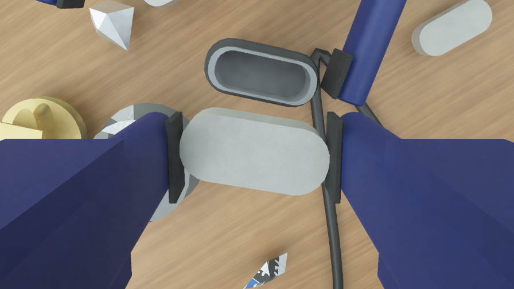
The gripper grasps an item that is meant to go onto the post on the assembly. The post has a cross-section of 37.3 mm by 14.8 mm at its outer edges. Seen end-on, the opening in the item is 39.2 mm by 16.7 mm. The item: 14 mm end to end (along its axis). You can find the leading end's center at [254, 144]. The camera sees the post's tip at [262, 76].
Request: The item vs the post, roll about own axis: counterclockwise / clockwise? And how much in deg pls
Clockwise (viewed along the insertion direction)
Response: 3° counterclockwise
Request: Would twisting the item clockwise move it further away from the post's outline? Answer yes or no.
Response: No
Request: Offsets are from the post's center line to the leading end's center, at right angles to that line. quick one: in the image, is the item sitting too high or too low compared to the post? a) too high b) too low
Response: b
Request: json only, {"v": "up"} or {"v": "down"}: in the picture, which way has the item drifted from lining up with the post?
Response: {"v": "down"}
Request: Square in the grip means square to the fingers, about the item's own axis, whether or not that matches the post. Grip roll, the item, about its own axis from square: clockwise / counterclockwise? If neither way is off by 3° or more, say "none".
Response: clockwise
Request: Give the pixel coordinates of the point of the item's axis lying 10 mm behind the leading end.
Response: [254, 152]
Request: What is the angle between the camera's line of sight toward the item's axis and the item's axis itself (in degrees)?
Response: 13
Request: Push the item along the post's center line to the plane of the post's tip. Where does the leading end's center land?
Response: [254, 131]
